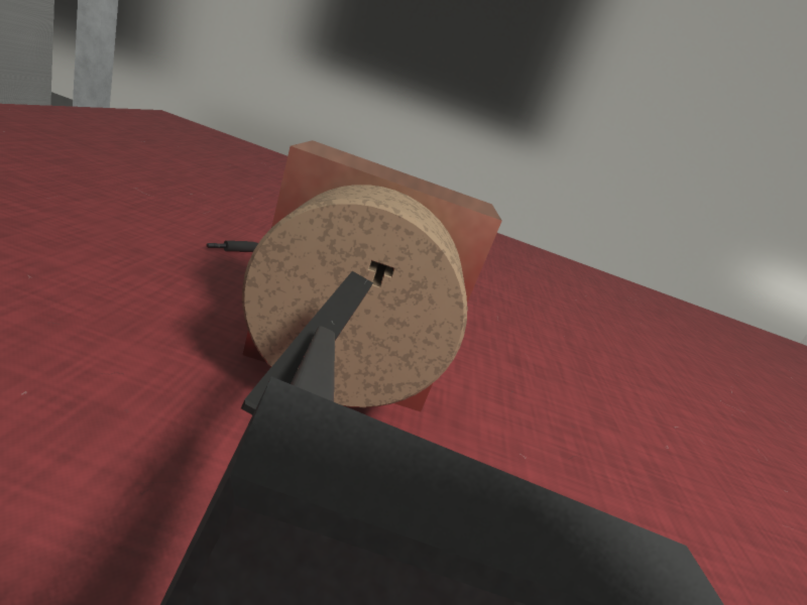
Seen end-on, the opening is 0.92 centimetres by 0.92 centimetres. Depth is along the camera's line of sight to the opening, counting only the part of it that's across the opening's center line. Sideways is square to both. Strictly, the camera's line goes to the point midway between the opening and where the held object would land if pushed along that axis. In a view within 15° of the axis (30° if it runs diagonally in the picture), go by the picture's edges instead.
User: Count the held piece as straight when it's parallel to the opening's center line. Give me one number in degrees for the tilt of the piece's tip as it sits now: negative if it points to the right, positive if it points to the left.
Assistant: -6°
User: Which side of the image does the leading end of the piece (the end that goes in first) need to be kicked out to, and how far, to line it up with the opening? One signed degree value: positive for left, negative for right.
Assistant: 6°
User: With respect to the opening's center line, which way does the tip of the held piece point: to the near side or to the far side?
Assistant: Near side
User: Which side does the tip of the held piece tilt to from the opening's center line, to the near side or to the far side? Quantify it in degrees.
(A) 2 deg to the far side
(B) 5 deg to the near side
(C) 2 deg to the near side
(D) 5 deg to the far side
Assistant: B
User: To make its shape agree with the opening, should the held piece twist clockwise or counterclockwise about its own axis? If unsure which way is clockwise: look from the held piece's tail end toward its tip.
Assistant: Counterclockwise
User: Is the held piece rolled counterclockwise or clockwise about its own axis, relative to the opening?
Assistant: Clockwise
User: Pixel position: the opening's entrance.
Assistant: [379, 275]
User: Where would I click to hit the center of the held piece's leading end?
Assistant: [358, 285]
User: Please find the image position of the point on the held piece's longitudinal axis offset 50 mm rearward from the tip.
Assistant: [304, 357]
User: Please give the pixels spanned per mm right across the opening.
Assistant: 2.6
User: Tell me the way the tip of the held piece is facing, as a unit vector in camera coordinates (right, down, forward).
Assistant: [0.19, -0.41, 0.89]
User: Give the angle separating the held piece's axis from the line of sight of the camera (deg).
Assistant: 28 deg
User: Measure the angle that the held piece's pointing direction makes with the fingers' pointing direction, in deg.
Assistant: 12 deg
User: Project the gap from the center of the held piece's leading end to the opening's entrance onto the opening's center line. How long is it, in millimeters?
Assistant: 15.1 mm
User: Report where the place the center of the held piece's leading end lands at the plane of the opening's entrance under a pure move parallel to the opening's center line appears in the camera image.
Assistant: [364, 272]
